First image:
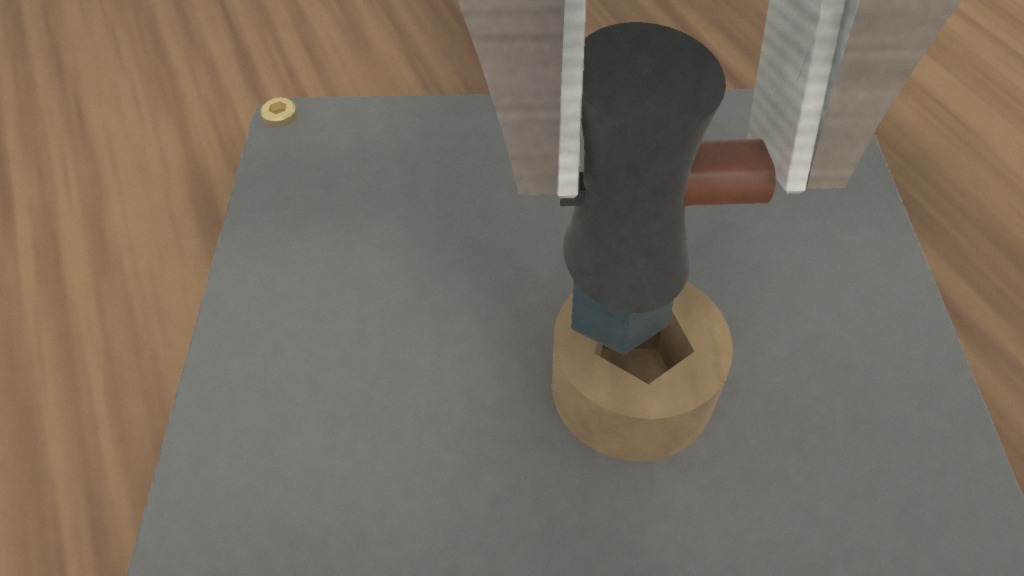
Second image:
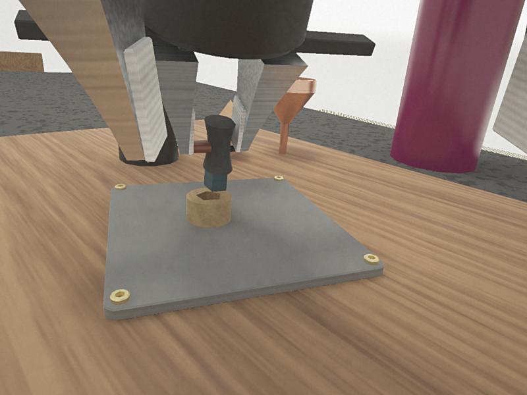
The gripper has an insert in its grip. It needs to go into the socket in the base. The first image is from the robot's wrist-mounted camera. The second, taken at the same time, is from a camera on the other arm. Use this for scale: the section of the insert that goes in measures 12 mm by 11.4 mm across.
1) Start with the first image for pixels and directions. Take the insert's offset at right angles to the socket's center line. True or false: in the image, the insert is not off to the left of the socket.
False
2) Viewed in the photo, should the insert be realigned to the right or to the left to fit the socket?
Right
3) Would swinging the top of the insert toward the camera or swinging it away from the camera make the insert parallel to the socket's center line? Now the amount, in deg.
Toward, 8°
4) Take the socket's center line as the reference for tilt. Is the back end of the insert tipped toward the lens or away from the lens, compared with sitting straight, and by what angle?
Away from the lens, 8°
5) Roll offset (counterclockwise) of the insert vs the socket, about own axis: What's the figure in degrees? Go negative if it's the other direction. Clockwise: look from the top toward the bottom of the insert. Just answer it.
+1
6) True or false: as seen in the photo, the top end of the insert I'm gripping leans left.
True
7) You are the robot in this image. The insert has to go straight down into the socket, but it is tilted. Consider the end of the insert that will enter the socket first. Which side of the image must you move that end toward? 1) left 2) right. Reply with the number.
1
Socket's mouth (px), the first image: (642, 338)
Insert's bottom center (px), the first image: (617, 317)
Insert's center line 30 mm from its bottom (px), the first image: (642, 109)
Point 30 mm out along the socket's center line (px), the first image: (677, 174)
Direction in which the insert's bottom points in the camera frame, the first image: [0.02, 0.71, 0.71]
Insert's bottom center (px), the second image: (216, 186)
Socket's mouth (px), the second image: (209, 195)
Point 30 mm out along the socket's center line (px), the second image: (210, 137)
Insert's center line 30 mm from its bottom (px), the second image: (219, 130)
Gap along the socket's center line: 5 mm
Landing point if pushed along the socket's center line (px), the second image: (216, 195)
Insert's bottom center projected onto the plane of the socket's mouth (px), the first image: (614, 338)
